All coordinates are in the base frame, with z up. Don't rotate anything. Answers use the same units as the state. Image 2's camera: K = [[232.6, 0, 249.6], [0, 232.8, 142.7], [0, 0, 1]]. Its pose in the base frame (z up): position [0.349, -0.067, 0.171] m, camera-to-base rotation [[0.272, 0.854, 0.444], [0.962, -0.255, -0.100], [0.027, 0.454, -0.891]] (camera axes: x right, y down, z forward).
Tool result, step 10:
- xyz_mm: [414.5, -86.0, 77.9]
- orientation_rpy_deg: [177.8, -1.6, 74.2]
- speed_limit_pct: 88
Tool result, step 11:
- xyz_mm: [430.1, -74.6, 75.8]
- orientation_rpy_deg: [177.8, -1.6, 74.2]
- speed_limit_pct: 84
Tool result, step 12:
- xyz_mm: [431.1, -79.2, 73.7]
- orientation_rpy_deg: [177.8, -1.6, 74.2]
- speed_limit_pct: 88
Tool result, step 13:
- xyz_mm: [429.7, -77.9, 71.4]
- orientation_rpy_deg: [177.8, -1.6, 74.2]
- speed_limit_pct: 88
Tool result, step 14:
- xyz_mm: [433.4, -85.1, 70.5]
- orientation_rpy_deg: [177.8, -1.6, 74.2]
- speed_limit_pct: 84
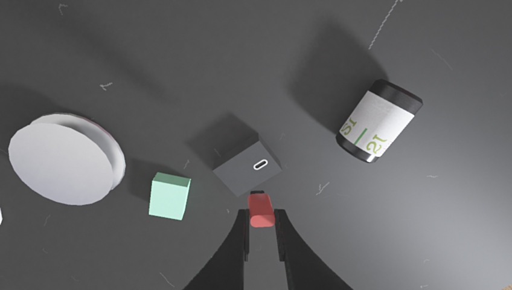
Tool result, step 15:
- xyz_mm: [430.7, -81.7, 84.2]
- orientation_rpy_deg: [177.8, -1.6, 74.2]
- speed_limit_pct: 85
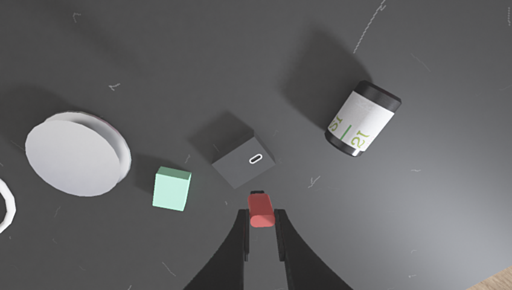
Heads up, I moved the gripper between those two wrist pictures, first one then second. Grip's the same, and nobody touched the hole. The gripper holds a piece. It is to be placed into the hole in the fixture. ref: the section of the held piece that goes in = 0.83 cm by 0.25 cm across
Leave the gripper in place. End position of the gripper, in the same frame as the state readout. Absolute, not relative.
[430.7, -81.7, 84.2]
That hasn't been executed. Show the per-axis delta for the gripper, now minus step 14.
[-2.7, 3.4, 13.7]
